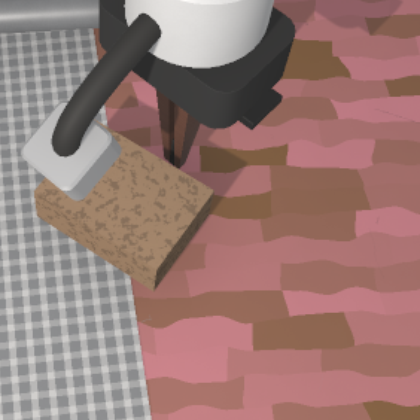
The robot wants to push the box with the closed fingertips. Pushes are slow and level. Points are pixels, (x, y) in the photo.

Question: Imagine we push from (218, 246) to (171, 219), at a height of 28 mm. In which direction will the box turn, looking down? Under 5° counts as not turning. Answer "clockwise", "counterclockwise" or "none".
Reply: none
